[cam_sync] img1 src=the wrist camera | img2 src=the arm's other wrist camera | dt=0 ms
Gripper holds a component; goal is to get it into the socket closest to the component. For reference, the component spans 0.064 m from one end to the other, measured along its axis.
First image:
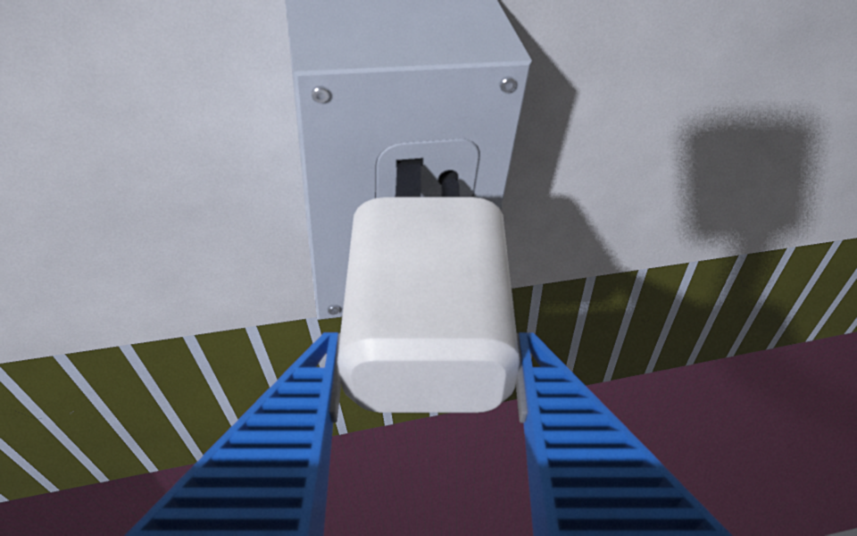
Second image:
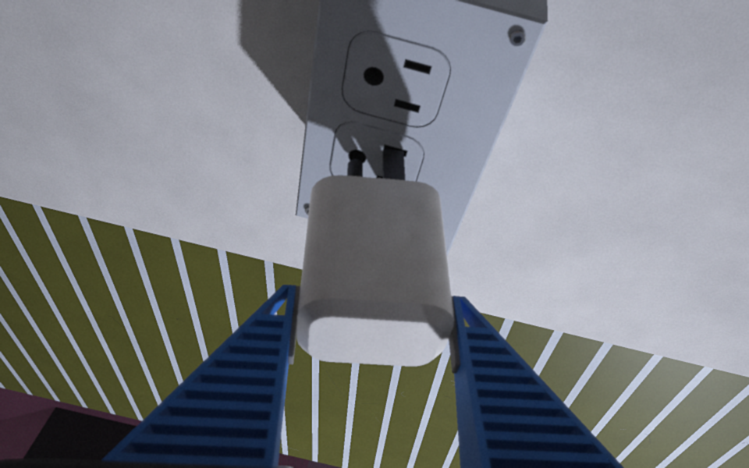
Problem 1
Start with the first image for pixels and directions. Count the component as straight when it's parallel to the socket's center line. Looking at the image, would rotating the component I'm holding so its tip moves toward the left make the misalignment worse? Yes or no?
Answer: No

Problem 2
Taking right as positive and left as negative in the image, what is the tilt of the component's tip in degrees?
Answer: 11°

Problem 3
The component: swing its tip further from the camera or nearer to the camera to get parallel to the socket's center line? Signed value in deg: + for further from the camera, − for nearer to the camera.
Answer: -3

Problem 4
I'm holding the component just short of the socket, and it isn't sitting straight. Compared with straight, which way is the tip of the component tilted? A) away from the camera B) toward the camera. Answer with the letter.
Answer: A

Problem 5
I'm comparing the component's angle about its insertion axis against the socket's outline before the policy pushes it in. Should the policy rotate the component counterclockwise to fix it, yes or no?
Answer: No.
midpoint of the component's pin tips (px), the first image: (428, 183)
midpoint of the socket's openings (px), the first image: (427, 179)
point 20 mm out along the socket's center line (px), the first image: (442, 231)
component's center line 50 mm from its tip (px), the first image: (428, 333)
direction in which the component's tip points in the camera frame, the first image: [0.00, -0.74, 0.67]
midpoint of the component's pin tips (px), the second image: (374, 165)
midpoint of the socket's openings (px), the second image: (375, 161)
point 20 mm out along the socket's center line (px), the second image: (361, 204)
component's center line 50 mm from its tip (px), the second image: (374, 296)
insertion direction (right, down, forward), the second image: [0.20, -0.70, 0.68]
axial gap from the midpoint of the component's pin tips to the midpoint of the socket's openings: 1.8 mm
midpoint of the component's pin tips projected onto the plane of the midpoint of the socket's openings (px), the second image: (375, 162)
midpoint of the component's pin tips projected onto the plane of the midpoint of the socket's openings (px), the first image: (427, 179)
